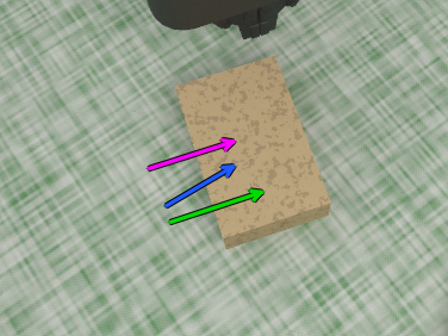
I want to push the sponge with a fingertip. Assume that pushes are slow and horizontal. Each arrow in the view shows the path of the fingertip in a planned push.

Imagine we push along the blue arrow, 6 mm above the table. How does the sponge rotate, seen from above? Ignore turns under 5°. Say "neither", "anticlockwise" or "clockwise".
neither
